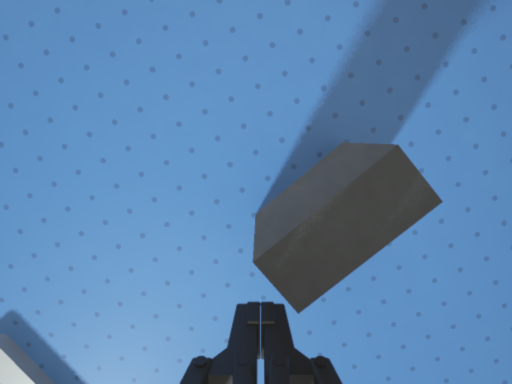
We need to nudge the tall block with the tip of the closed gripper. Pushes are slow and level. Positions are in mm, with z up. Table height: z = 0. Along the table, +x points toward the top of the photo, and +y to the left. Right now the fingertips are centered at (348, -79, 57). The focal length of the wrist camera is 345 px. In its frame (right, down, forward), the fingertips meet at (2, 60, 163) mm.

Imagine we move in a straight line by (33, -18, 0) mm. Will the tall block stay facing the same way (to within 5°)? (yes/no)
yes

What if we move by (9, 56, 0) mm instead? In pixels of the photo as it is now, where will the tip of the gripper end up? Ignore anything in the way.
(141, 299)

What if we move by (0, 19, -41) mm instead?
(228, 282)

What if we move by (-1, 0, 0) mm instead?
(260, 321)

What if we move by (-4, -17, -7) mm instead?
(294, 318)

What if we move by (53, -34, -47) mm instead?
(318, 193)

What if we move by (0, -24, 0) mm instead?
(310, 318)

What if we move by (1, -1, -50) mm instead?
(261, 275)
